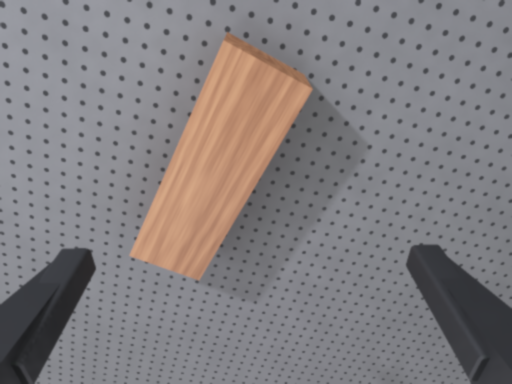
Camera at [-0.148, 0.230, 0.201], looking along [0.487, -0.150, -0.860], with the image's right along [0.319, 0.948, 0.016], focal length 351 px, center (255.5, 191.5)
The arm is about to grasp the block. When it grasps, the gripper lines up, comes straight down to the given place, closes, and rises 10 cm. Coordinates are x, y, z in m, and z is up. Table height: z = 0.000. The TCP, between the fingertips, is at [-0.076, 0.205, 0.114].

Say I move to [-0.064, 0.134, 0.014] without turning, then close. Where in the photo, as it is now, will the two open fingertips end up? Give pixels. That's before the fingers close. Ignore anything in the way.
[65, 193] and [230, 191]

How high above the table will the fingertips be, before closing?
0.014 m

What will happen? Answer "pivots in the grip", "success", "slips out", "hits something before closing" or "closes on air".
hits something before closing
